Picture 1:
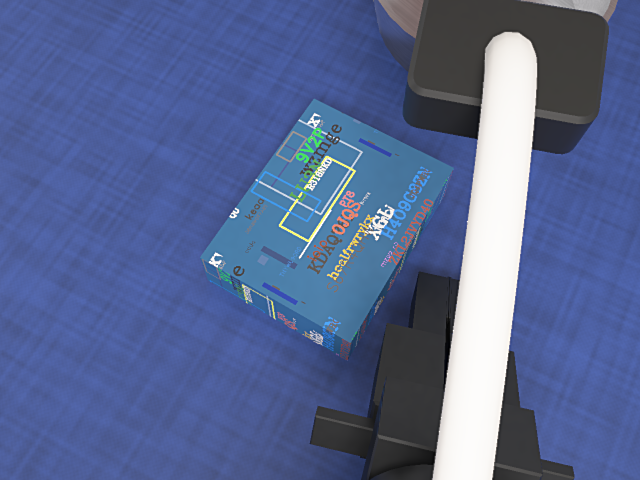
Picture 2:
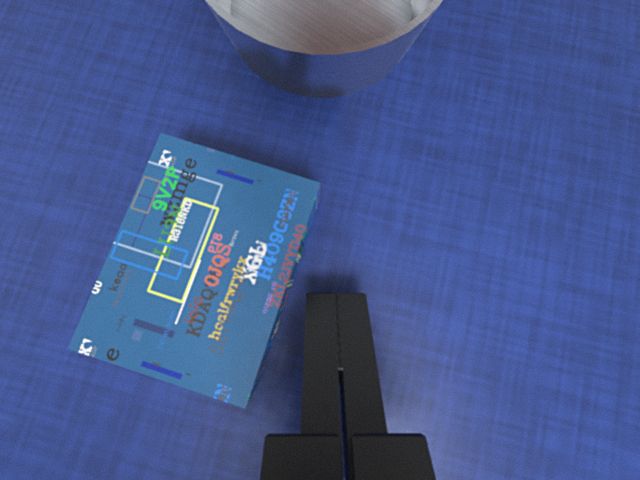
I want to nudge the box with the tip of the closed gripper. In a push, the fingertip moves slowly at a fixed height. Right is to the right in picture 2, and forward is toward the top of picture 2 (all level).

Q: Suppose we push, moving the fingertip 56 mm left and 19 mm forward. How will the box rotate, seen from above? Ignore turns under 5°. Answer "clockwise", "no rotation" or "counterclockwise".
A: no rotation

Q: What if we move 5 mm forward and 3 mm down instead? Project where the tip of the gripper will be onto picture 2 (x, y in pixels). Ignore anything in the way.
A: (334, 290)

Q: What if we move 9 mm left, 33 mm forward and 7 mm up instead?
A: (318, 235)

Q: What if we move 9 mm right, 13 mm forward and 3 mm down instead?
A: (351, 275)
